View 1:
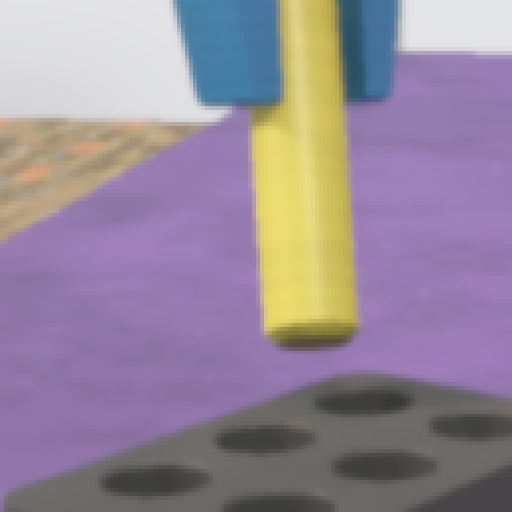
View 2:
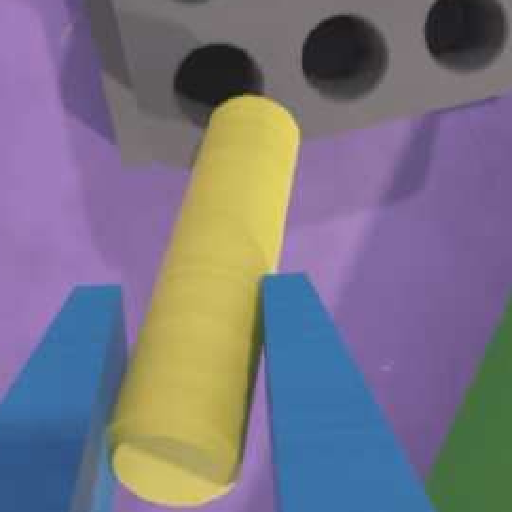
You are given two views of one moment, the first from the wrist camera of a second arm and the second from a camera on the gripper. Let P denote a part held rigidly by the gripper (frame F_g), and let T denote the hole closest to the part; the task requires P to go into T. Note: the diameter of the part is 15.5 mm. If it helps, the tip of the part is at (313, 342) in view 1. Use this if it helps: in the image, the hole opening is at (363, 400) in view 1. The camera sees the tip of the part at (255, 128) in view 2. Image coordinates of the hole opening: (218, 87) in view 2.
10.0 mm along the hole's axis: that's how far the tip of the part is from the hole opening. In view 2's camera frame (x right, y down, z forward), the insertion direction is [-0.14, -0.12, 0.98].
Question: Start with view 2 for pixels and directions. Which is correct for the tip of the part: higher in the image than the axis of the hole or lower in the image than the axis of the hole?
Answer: lower

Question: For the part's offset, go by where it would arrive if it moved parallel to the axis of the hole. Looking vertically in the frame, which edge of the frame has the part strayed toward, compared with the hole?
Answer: The bottom edge
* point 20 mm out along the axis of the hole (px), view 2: (227, 110)
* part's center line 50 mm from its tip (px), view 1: (292, 50)
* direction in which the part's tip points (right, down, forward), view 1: [0.09, 0.99, -0.14]
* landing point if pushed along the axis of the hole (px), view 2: (248, 116)

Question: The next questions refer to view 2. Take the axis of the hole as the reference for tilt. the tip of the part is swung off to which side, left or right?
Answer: right

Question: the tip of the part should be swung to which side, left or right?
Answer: left
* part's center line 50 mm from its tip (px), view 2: (192, 373)
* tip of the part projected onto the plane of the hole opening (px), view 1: (316, 400)
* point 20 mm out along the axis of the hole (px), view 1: (358, 282)
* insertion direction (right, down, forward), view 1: [-0.01, 0.95, 0.33]

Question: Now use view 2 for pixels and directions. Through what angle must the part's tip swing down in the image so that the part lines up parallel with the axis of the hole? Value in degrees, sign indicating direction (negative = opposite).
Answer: 23

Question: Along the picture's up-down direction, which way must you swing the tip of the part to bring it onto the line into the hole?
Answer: Downward
